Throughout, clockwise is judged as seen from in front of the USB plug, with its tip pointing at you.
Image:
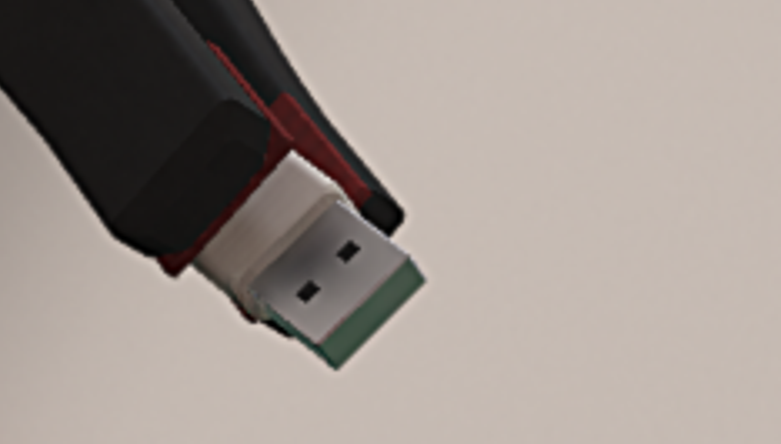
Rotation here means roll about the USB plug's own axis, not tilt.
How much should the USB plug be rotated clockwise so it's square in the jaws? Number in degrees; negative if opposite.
-16

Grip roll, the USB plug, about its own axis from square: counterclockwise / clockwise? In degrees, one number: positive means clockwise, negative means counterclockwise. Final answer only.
+16
